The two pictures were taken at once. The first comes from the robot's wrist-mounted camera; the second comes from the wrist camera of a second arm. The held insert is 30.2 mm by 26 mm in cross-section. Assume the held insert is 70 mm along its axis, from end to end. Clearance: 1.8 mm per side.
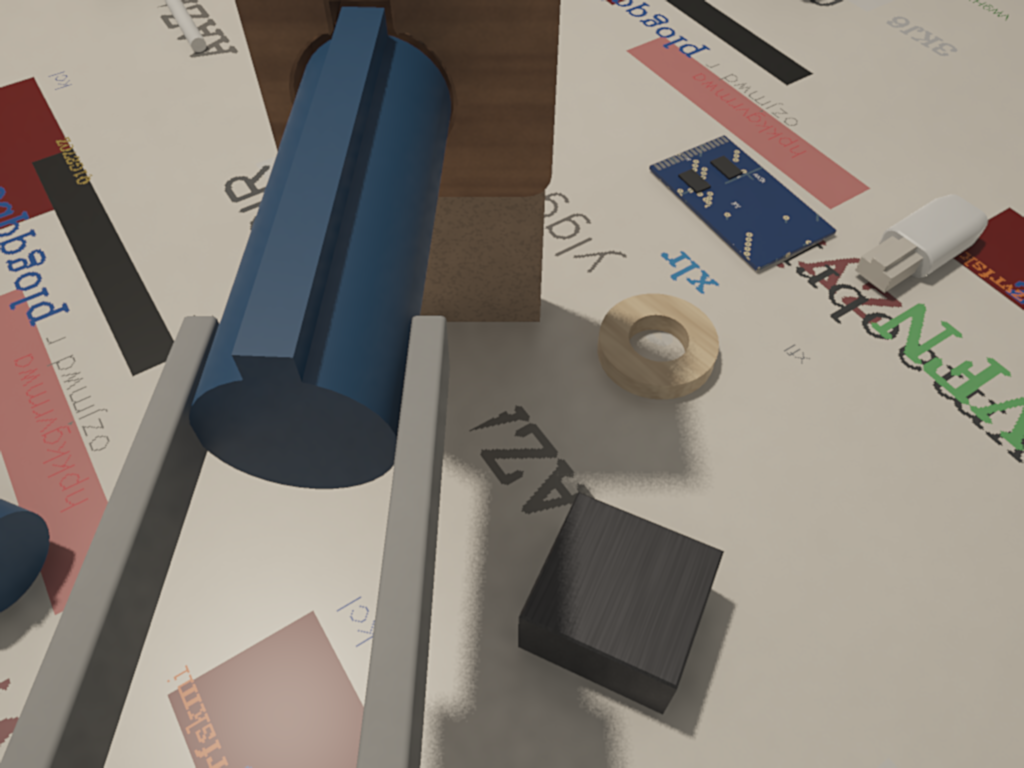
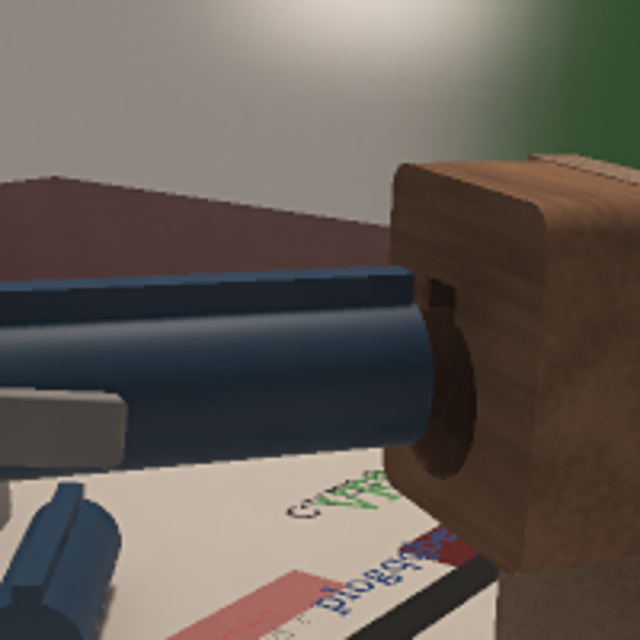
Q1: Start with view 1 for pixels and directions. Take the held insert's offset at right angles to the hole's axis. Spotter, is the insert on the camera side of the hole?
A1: Yes
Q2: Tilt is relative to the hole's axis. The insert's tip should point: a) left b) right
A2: a
